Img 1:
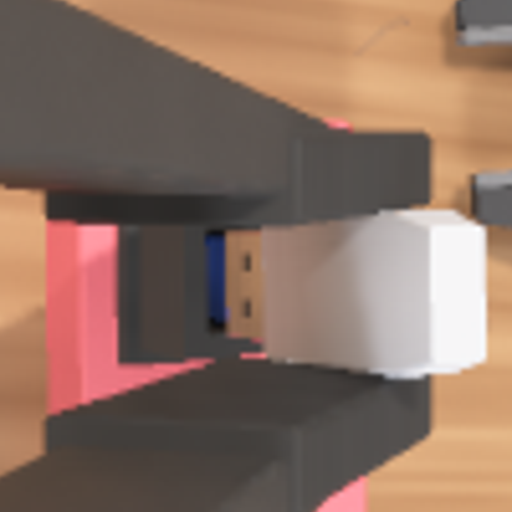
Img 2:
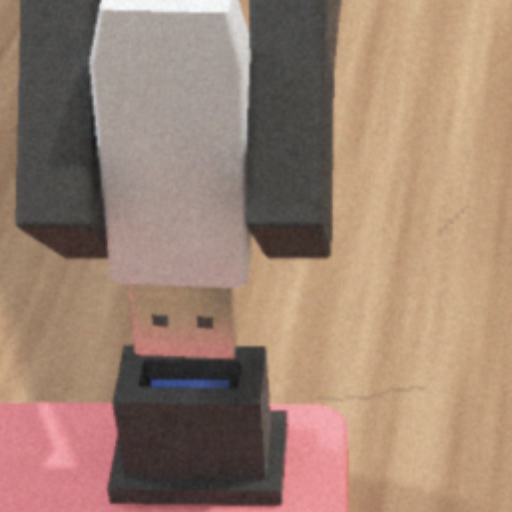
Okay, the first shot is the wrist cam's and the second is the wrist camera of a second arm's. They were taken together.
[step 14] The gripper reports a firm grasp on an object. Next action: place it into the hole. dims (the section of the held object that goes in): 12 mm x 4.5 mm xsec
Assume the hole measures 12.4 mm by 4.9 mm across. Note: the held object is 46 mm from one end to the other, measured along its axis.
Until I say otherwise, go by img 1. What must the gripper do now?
Swing the object's back end 3° toward the bottom of the picture, pivoting on its tip. Then push it straight in.
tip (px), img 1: [242, 283]
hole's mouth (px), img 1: [225, 280]
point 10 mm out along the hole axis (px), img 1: [263, 286]
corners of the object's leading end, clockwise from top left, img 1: [224, 231], [259, 230], [261, 334], [226, 336]
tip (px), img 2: [186, 345]
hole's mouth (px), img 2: [190, 373]
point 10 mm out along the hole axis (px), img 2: [182, 311]
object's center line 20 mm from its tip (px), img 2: [179, 210]
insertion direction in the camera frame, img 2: [0.07, 0.72, 0.69]
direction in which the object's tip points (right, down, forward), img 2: [0.02, 0.72, 0.69]
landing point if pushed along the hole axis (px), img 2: [190, 373]
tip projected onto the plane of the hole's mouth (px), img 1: [225, 280]
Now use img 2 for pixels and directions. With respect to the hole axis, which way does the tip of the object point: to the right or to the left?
left
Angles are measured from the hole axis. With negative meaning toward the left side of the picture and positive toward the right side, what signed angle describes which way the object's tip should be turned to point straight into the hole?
+3°
